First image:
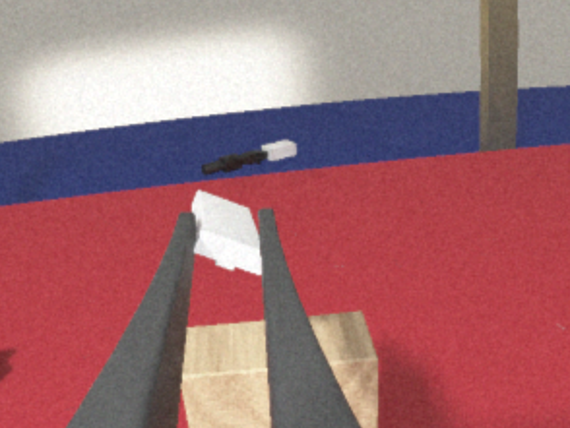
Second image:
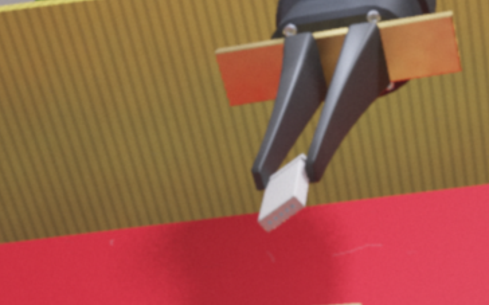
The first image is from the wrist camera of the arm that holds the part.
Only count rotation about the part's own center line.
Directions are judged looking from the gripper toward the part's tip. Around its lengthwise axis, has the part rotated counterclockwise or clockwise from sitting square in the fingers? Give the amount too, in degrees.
26 degrees clockwise
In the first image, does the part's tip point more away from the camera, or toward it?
Away
